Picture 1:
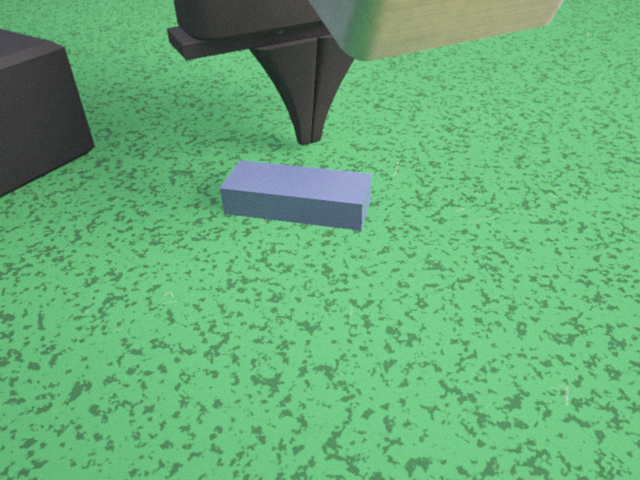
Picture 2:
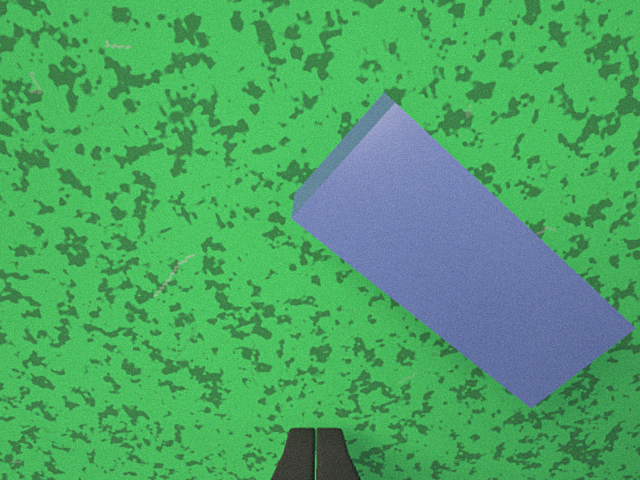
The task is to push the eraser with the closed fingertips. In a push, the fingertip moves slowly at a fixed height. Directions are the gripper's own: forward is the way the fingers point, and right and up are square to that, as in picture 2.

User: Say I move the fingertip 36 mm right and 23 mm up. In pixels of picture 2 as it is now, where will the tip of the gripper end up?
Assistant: [517, 336]

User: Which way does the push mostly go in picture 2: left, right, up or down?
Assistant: right

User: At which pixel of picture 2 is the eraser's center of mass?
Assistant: [461, 259]

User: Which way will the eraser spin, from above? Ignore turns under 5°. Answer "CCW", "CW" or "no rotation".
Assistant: CCW
